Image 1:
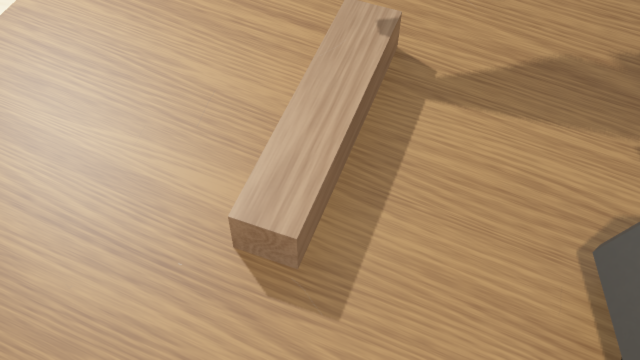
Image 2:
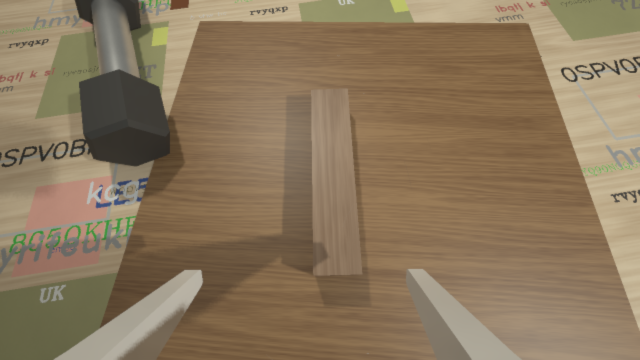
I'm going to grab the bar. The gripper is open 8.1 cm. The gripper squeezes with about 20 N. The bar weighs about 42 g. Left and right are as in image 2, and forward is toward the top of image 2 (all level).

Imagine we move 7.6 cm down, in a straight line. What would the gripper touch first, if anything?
The table

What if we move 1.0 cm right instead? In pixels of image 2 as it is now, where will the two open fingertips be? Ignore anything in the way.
(227, 276) and (432, 275)

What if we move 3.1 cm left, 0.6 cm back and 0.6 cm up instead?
(110, 291) and (326, 291)

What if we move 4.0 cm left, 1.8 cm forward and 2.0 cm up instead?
(75, 222) and (300, 219)

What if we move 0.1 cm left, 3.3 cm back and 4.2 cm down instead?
(226, 348) and (388, 348)
